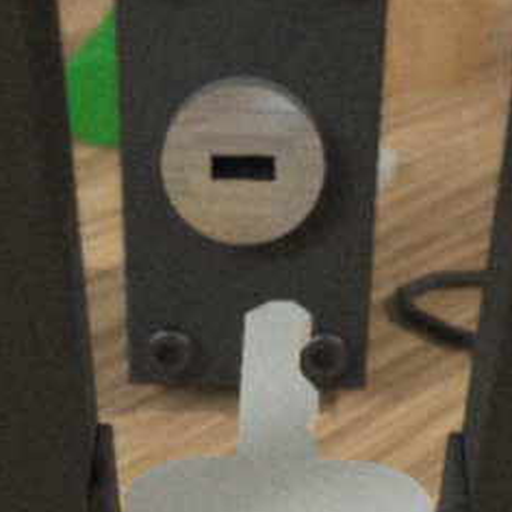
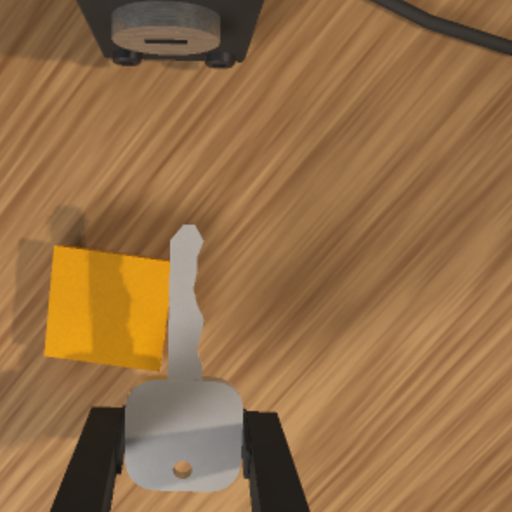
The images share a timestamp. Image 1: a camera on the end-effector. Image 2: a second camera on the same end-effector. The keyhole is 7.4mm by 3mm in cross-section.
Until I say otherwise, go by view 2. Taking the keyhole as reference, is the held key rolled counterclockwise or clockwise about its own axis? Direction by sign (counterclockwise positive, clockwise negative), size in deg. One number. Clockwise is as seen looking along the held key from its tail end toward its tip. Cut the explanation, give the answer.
0

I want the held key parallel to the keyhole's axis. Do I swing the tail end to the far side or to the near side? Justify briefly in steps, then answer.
If it were straight, the held key would be seen about 90° from end-on
It's seen about 92° from end-on
Its tail end leans 92 - 90 = 2° to the far side, so its tip points to the near side
Final answer: near side

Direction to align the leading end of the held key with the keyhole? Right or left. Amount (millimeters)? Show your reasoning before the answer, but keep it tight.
Tip at [189, 224], keyhole at [166, 41]
Gap along the axis ≈ 30.1 mm
Pushed straight in, it lands at [194, 48]
Its miss has a component of 28.4 px right
Scale that way ≈ 5.73 px/mm
Offset = 28.4 / 5.73 = 5.0 mm
Final answer: left, 5.0 mm

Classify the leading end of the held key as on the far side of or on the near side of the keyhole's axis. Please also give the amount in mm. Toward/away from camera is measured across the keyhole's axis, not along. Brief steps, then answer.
View 2: tip at [189, 224], keyhole at [166, 41]
View 1: tip at [282, 313], keyhole at [242, 167]
Let g be the gap along the axis, d the offset away from view 2's camera, and s the offset to the right in view 2
s ≈ 5.0 mm
In view 2 it looks 30.2 mm out along the axis: 0.97 g + 0.24 d = 30.2
In view 1 it looks 13.3 mm out along the axis: 0.32 g + 0.95 d - 0.07 s = 13.3
Solving: g = 30.1 mm, d = 4.2 mm
Final answer: far side, 4.2 mm

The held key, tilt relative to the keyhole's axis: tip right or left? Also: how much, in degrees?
0 degrees
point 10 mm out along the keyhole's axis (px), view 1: [239, 197]
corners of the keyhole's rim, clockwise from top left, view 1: [210, 153], [275, 155], [275, 181], [210, 179]
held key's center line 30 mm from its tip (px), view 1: [278, 478]
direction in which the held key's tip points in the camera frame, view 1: [0.02, -0.58, 0.82]
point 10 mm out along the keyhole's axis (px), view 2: [164, 104]
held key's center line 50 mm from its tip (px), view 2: [182, 471]
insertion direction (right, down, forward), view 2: [0.03, -0.97, -0.24]
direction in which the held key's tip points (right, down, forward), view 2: [0.02, -0.96, -0.28]
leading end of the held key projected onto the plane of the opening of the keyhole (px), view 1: [284, 206]
